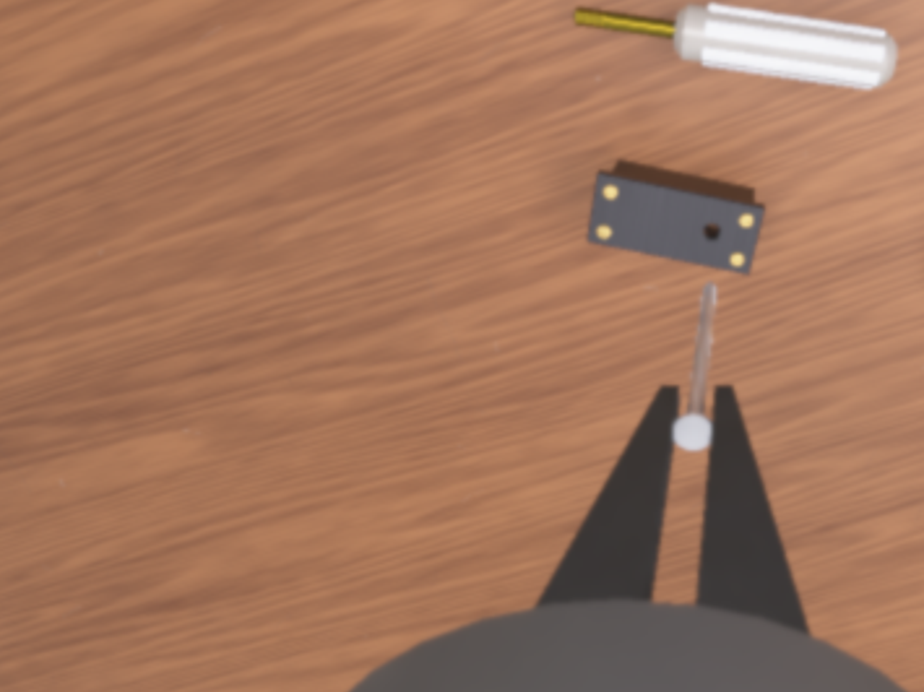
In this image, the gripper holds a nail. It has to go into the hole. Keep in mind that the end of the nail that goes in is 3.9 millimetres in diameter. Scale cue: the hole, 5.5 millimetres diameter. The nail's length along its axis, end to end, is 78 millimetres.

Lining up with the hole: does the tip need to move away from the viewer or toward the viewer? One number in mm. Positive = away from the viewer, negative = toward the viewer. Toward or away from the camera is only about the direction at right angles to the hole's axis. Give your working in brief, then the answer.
Tip at (710, 281), hole at (711, 232)
Gap along the axis ≈ 41.0 mm
Pushed straight in, it lands at (716, 233)
Its miss has a component of 0.6 px away from the viewer
Scale that way ≈ 2.72 px/mm
Offset = 0.6 / 2.72 = 0.2 mm
Final answer: -0.2

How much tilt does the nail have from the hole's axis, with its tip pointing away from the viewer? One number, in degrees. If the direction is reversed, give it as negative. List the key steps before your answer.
Tip at (710, 281)
50 mm back along its center line: (700, 365)
If it were straight, that would be at (700, 365)
The difference has a component of 0.0 px away from the viewer
At about 3.61 px/mm, that's 0.0 / 3.61 = 0.0 mm
Its back end leans asin(0.0 / 50) = 0° that way
Final answer: 0
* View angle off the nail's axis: 24°
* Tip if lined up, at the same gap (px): (705, 280)
